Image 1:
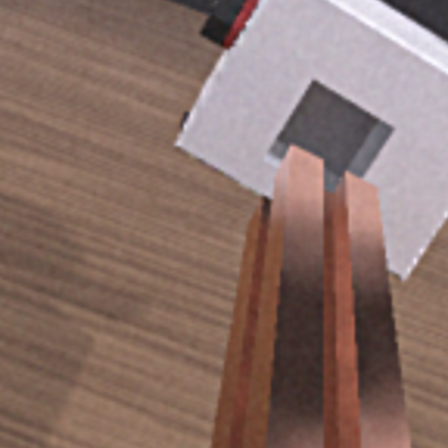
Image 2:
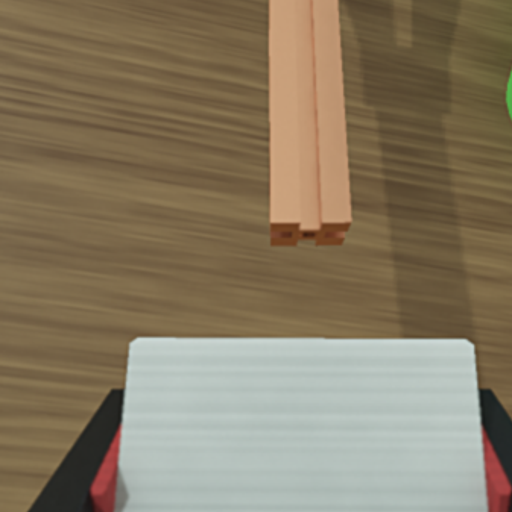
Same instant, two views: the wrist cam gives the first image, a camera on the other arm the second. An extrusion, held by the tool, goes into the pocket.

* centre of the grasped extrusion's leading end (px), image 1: (312, 205)
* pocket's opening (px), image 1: (329, 143)
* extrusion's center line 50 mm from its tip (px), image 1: (308, 358)
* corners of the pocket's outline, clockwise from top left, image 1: (313, 78), (395, 128), (344, 207), (263, 159)
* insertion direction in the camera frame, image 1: [0.01, -0.25, 0.97]
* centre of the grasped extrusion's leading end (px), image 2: (308, 234)
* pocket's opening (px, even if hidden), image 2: (308, 345)
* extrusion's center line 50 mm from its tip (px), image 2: (301, 27)
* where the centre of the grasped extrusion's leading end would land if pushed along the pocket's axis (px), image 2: (308, 347)
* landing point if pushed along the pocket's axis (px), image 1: (311, 171)
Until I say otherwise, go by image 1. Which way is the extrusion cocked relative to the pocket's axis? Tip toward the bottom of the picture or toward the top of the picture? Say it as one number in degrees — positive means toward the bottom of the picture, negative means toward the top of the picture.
-5
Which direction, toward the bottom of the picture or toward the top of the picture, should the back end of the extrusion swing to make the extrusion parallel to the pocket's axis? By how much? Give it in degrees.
up, 5°
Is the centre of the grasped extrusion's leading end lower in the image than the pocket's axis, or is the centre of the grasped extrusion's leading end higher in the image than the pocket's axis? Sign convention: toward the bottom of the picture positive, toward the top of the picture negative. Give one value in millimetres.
5
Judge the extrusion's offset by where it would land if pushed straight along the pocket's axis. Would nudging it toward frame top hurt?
No
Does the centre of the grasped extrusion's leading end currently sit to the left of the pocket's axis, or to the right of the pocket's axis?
left
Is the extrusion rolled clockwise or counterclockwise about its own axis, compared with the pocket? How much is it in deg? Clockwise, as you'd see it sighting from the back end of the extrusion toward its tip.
counterclockwise, 4°
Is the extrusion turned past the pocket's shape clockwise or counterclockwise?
counterclockwise
